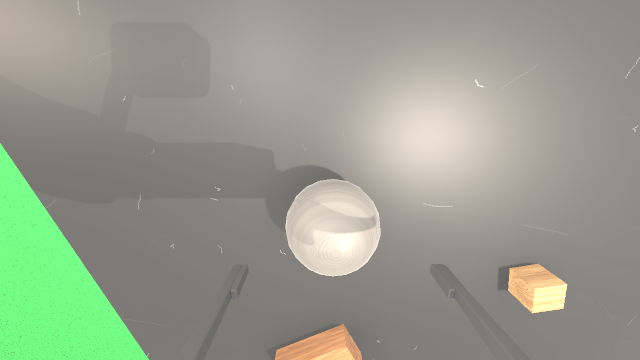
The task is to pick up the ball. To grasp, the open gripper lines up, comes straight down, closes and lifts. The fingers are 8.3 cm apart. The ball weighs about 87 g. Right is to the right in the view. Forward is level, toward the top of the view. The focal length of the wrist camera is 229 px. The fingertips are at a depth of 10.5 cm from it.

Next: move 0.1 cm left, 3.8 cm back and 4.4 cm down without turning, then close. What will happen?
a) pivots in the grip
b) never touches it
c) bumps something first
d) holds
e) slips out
e

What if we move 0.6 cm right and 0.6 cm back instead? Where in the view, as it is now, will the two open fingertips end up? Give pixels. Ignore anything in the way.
[261, 278] and [439, 278]

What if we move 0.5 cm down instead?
[251, 261] and [425, 260]

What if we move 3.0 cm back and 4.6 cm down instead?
[272, 260] and [392, 260]

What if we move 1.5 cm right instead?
[282, 267] and [462, 267]

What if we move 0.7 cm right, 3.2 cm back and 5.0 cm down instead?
[282, 259] and [399, 258]

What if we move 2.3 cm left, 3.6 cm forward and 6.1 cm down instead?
[235, 161] and [360, 161]

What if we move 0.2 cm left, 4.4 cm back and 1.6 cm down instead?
[259, 313] and [402, 312]
